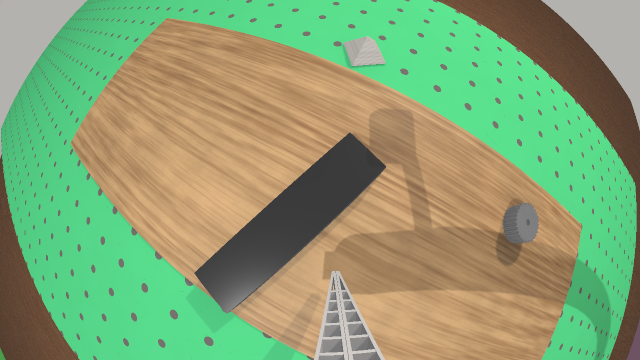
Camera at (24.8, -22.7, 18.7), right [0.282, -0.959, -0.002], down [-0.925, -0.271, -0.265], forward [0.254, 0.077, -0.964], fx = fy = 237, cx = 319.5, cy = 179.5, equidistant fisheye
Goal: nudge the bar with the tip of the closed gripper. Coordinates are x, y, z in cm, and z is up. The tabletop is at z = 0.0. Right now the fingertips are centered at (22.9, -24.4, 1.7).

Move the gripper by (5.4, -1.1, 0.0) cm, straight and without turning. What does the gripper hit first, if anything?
Nothing

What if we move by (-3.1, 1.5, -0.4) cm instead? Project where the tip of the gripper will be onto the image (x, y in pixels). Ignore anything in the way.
(302, 307)

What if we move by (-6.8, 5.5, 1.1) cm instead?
(234, 338)

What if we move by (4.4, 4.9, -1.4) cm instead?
(289, 201)

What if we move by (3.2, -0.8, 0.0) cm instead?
(358, 235)

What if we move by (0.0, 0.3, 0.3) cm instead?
(331, 274)
